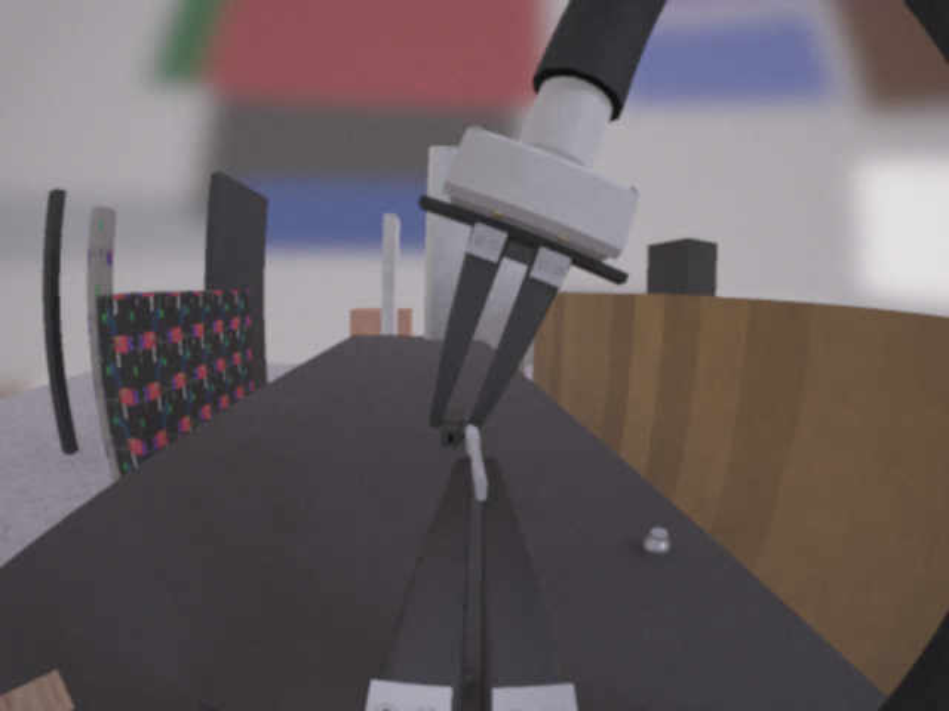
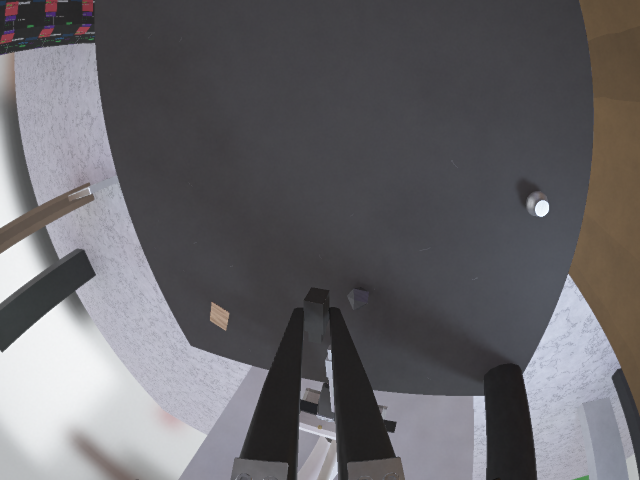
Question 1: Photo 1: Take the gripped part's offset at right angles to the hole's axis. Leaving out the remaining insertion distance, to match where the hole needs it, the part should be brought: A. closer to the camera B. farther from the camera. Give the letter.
B
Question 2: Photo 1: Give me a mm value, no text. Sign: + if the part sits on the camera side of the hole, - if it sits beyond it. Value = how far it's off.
6.4
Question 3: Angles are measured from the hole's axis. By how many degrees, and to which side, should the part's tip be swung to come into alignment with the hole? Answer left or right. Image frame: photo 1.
4 degrees, right
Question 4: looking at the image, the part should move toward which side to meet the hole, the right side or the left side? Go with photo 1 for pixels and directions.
the left side
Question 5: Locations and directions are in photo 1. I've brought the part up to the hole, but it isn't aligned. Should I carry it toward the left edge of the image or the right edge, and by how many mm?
The left edge, 8.9 mm
